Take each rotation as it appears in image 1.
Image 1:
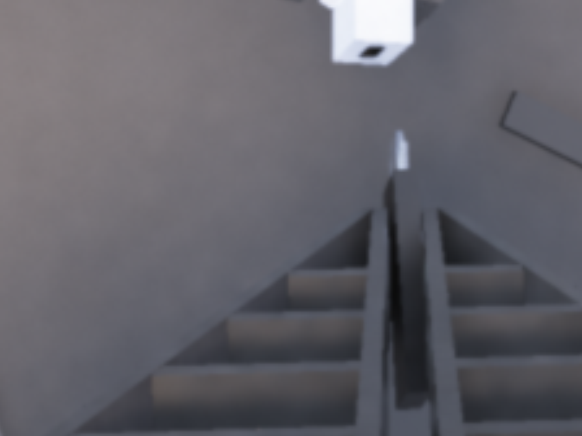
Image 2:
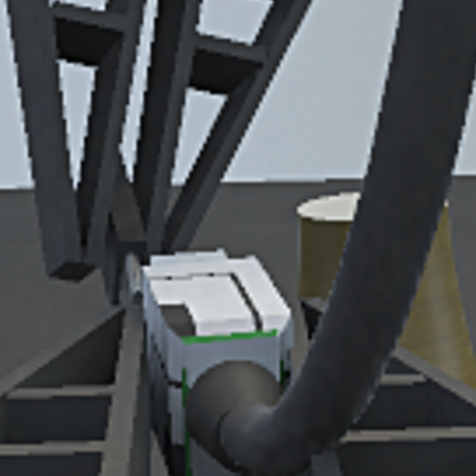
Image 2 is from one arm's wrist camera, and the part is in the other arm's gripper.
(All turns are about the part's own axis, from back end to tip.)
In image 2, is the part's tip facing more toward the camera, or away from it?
toward
